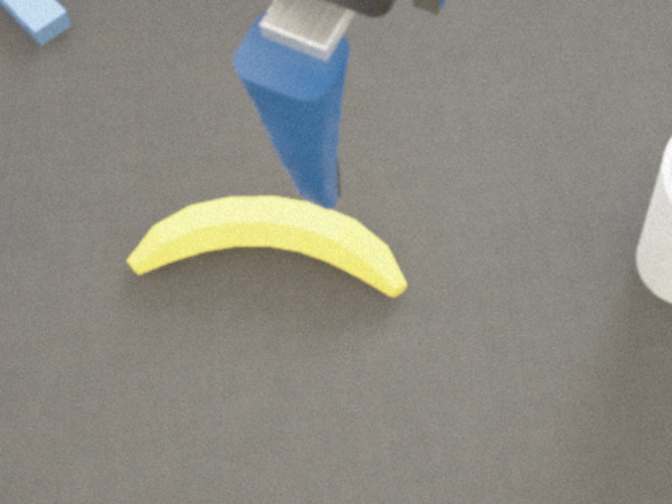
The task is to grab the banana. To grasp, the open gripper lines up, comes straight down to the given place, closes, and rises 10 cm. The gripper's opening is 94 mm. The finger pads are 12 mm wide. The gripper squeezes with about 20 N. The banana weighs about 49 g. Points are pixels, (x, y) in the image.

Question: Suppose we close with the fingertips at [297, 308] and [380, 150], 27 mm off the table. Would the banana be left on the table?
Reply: Yes.
